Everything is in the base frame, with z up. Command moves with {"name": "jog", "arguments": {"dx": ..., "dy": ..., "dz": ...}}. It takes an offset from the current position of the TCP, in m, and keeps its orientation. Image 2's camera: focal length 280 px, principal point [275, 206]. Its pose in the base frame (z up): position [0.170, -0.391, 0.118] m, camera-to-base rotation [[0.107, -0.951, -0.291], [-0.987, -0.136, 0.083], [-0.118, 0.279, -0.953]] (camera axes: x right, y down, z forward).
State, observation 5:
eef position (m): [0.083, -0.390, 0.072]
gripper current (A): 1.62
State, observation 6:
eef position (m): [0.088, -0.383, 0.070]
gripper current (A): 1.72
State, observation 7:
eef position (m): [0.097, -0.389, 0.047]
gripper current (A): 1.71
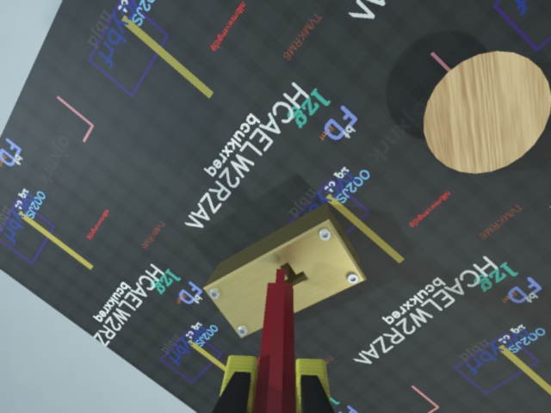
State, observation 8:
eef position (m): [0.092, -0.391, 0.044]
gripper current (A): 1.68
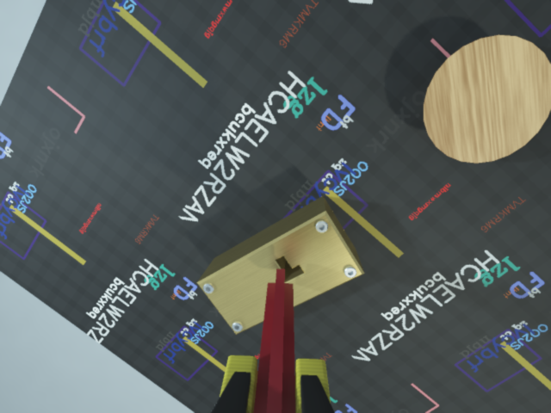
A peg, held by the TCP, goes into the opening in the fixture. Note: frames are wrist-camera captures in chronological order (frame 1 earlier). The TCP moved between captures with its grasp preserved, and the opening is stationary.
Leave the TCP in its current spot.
{"name": "jog", "arguments": {"dx": 0.000, "dy": 0.000, "dz": 0.000}}
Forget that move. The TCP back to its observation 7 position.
{"name": "jog", "arguments": {"dx": 0.005, "dy": 0.002, "dz": 0.003}}
